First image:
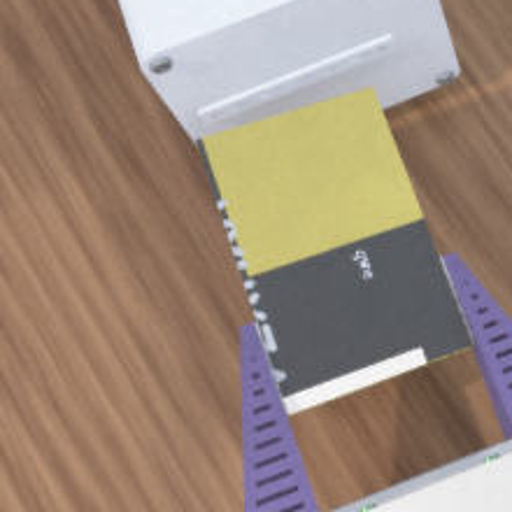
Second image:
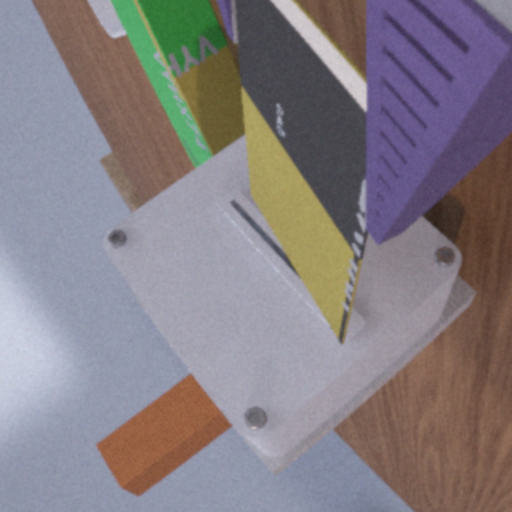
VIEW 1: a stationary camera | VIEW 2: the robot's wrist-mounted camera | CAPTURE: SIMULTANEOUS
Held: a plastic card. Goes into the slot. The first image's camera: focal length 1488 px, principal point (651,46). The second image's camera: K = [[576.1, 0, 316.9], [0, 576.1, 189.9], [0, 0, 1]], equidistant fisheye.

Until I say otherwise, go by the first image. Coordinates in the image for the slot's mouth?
(300,81)
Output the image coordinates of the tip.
(286,112)
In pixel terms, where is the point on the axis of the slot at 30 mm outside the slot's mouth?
(331,165)
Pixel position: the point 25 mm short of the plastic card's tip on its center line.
(313,186)
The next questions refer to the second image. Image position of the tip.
(293,264)
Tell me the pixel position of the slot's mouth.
(285,258)
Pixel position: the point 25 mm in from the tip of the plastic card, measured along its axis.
(294,214)
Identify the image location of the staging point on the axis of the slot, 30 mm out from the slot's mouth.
(274,205)
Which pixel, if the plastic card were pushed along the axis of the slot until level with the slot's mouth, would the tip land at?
(296,277)
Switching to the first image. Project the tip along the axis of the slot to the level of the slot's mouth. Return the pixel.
(276,88)
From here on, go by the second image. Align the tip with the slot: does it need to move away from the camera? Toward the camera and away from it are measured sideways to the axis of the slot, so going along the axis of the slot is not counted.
Yes
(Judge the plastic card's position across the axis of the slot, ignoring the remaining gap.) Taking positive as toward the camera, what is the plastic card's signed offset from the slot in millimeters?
+6.8 mm
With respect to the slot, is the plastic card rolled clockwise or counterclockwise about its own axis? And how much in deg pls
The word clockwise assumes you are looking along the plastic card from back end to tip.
12 degrees clockwise
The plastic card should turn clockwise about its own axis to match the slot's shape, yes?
No
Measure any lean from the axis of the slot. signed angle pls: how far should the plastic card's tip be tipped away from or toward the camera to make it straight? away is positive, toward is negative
+2°
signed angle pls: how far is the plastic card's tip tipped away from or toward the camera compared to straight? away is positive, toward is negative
-2°
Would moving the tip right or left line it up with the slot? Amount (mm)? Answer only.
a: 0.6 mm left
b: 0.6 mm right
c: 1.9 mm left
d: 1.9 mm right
c
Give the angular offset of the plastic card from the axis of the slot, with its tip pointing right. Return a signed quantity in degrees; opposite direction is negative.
-6
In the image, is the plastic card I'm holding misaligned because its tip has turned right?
No
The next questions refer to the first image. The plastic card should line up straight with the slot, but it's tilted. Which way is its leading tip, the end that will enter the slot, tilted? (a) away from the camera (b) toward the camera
b
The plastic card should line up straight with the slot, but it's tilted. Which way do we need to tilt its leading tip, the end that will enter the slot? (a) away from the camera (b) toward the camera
a
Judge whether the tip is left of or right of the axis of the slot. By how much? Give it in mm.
7.0 mm left
